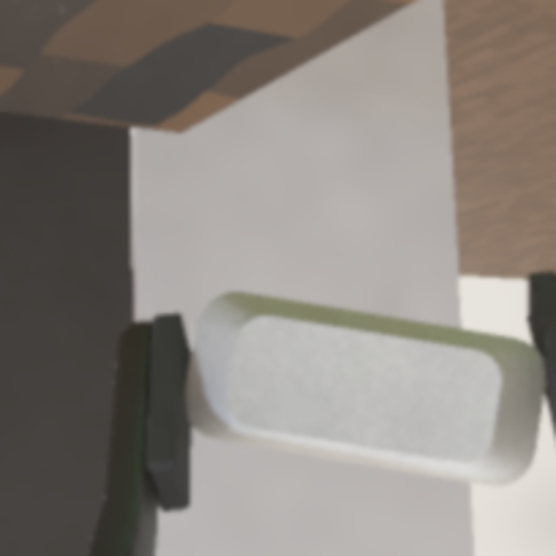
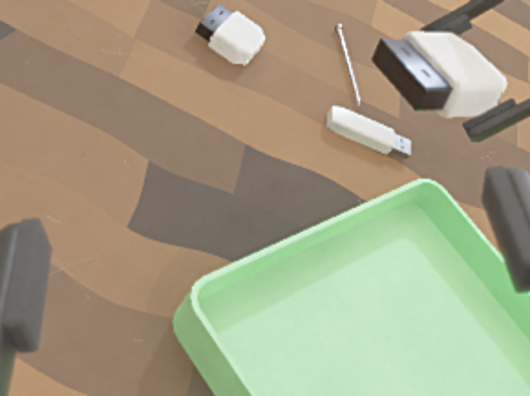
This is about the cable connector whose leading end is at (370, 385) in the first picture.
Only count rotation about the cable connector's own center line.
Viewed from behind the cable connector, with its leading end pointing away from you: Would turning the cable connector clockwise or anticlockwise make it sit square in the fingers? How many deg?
16.0° anticlockwise
